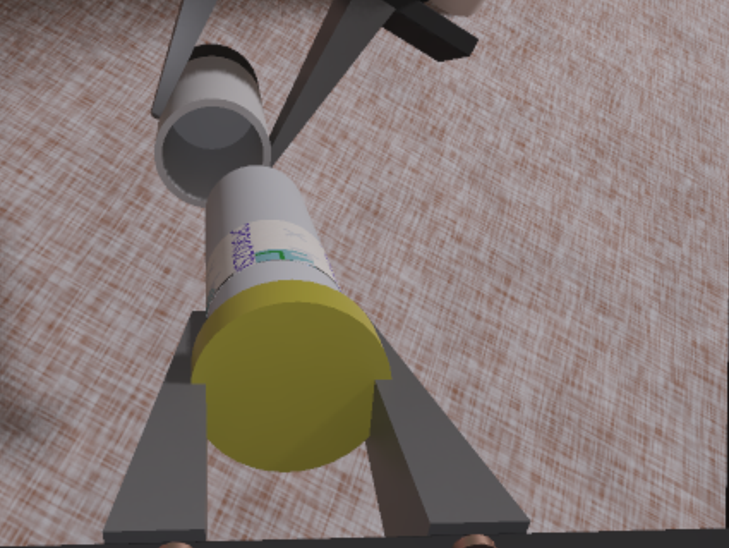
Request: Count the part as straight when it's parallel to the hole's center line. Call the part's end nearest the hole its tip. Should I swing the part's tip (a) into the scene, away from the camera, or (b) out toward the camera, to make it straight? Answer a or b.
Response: b

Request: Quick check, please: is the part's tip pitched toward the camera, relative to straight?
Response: No

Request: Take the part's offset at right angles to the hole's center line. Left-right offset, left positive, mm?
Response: -10.3 mm

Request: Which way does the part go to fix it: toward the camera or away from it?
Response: Toward the camera, 13.4 mm.

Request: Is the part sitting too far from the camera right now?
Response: Yes

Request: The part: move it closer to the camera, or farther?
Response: Closer
